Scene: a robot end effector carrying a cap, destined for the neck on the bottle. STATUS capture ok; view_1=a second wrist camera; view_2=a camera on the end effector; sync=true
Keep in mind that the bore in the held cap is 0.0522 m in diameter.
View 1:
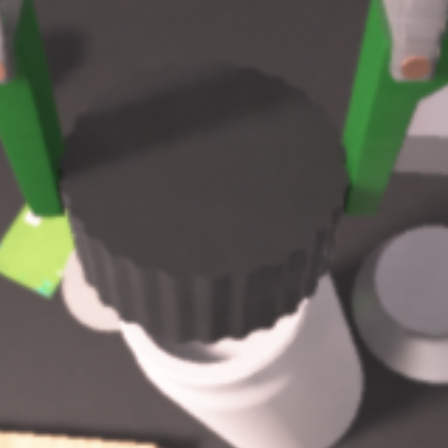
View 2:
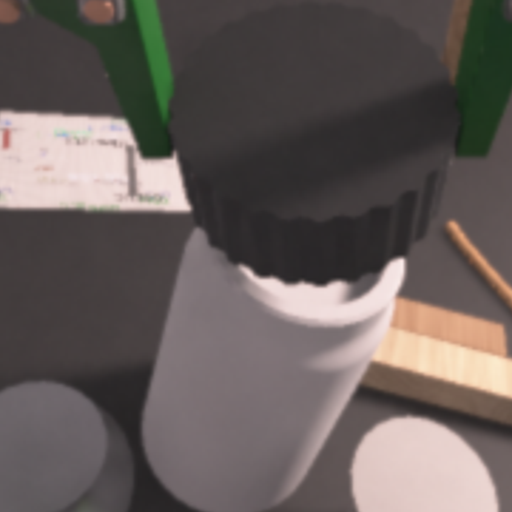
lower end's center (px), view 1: [204, 229]
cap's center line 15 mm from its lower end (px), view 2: [313, 128]
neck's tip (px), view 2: [307, 235]
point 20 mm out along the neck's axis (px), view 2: [329, 178]
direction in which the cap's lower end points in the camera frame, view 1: [0.00, 0.62, 0.78]
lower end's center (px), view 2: [313, 171]

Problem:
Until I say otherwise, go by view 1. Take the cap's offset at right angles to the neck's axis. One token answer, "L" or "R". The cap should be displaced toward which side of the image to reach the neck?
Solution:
L

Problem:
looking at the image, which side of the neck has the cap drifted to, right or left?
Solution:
right

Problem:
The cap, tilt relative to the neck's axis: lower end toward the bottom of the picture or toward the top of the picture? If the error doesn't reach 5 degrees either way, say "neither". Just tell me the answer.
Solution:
down

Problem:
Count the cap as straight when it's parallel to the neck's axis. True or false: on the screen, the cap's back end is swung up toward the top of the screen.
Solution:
True
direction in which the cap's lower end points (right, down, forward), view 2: [0.00, 0.62, 0.78]
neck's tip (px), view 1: [211, 282]
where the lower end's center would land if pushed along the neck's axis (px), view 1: [229, 269]
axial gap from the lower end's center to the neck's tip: 23.8 mm
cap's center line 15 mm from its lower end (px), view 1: [203, 187]
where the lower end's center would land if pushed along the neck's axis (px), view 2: [287, 240]
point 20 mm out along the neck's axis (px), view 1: [188, 250]

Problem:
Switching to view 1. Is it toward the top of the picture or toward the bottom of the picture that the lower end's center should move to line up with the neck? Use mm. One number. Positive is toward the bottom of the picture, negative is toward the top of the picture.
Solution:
2.8

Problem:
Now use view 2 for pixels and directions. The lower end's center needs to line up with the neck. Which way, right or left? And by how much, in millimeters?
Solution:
4.0 mm right
